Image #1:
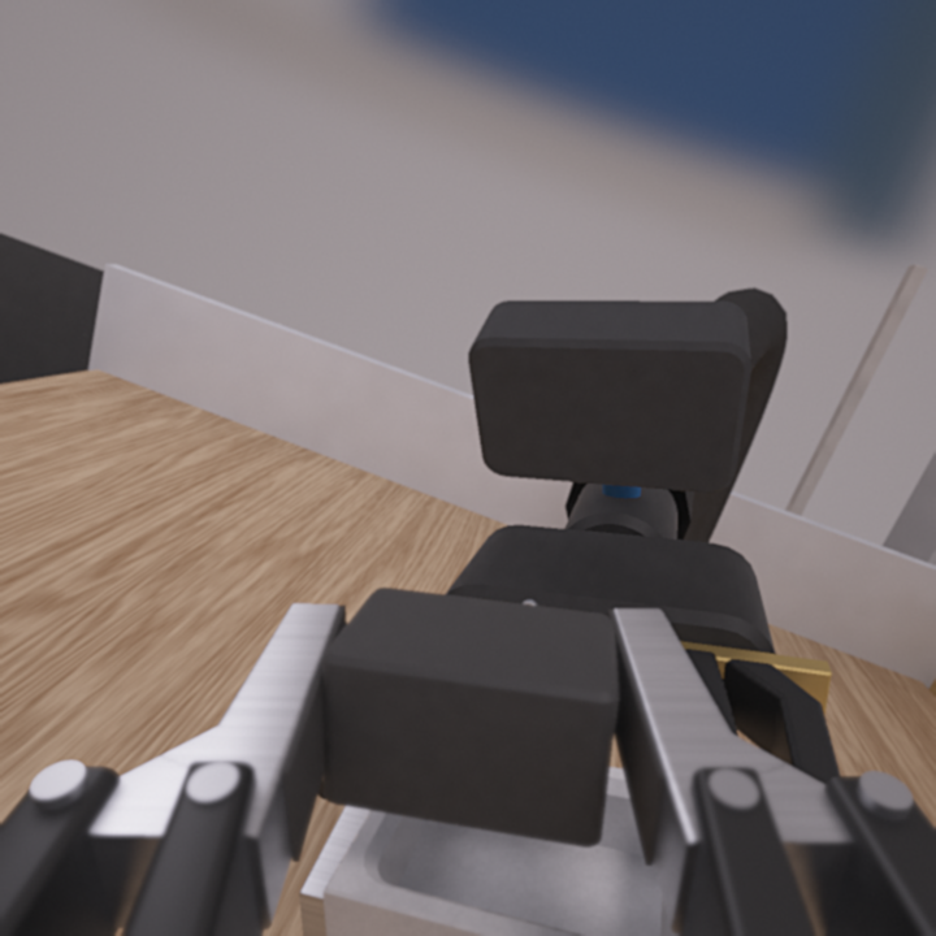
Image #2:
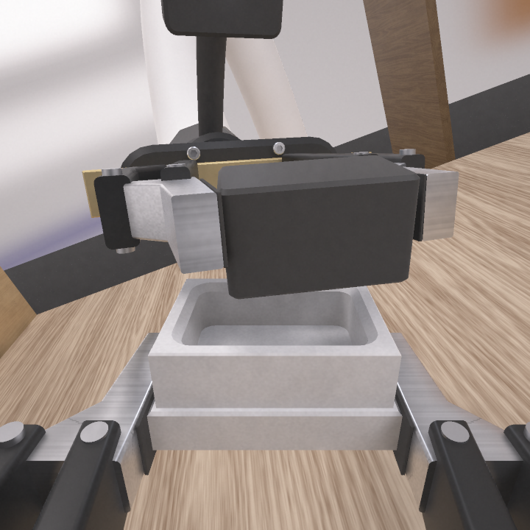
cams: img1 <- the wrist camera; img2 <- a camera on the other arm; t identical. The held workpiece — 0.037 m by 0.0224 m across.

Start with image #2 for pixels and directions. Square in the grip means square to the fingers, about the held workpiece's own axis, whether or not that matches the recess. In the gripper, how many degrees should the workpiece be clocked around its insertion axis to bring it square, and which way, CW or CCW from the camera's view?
9° CCW

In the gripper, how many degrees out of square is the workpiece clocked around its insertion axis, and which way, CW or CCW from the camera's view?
9° CW

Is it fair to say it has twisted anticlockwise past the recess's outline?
Yes

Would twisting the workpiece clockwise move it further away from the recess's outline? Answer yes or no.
No

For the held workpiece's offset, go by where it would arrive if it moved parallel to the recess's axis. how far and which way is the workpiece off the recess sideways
8.1 mm right

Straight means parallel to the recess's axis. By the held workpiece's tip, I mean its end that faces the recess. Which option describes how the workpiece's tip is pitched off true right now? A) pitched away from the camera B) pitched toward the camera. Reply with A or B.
A

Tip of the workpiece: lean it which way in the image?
Left

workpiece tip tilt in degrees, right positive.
3

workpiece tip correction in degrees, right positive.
-3

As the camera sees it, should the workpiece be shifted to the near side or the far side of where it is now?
the near side
